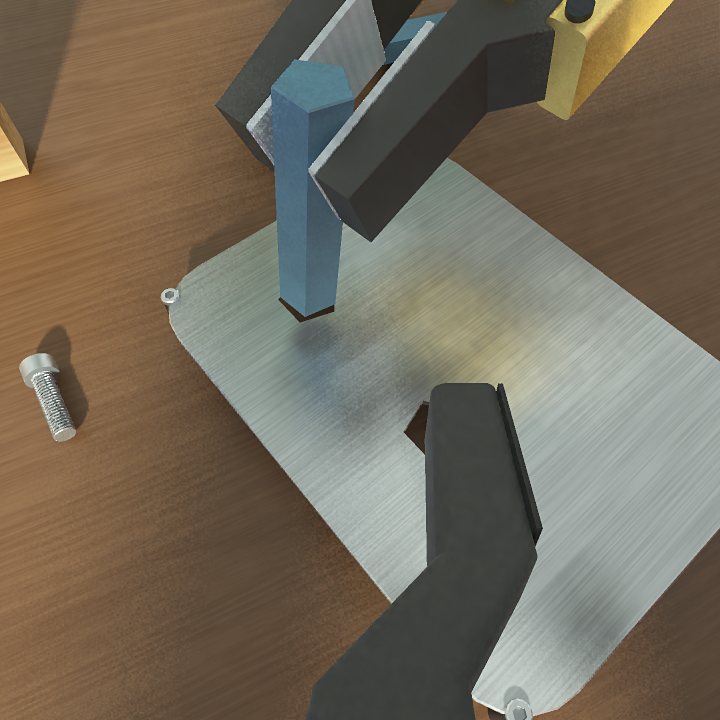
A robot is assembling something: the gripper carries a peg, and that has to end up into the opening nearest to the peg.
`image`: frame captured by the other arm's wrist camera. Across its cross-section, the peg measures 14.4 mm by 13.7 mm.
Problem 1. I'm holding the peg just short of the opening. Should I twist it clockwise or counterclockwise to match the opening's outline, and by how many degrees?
Clockwise, 8.8 degrees.
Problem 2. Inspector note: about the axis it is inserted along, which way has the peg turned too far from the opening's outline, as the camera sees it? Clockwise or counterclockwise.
counterclockwise
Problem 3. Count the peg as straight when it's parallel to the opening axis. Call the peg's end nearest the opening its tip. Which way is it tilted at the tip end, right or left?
left
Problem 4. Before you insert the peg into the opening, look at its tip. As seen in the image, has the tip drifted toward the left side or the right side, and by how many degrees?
The left side, 4.6 degrees
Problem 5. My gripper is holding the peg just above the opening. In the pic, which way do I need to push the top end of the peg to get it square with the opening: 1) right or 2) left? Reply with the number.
2
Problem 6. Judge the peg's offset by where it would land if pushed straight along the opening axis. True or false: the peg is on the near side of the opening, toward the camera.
True
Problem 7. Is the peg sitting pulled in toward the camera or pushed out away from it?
Pulled in toward the camera, 6 mm.
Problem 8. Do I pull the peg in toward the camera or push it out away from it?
Push it out away from the camera, 6 mm.
